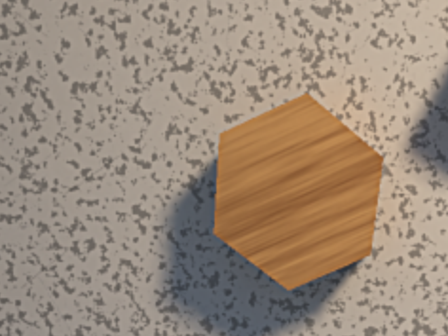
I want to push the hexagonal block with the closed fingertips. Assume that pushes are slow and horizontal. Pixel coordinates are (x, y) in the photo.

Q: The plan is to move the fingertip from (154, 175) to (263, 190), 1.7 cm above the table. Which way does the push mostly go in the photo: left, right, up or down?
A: right

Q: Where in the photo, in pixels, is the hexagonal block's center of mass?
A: (299, 197)

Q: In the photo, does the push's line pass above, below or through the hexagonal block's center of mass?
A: Through it

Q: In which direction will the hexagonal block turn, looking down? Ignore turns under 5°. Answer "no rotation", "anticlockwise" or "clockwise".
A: no rotation
